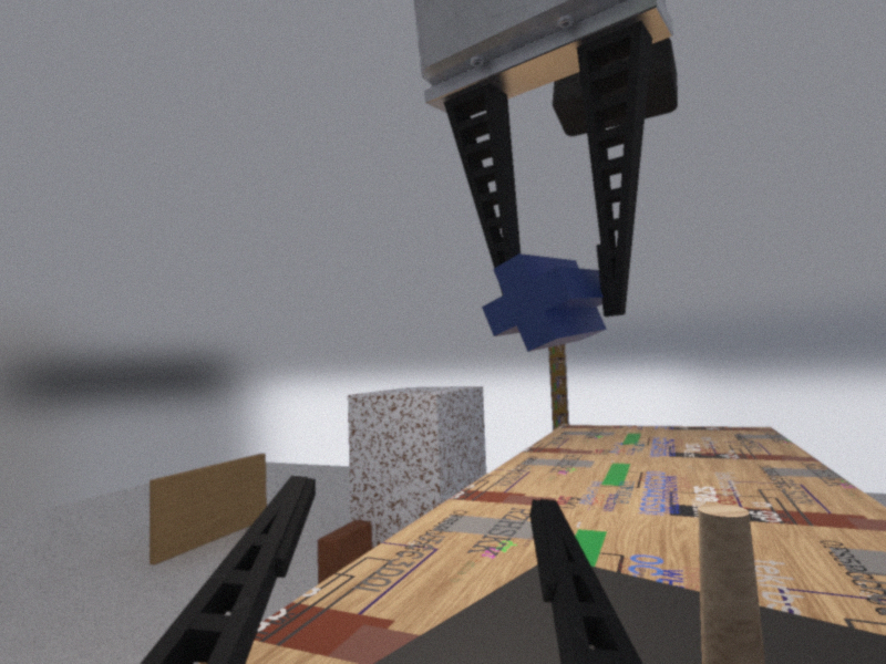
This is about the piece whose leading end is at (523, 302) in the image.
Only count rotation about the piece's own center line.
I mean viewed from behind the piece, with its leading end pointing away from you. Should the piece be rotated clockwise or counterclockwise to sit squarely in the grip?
Counterclockwise
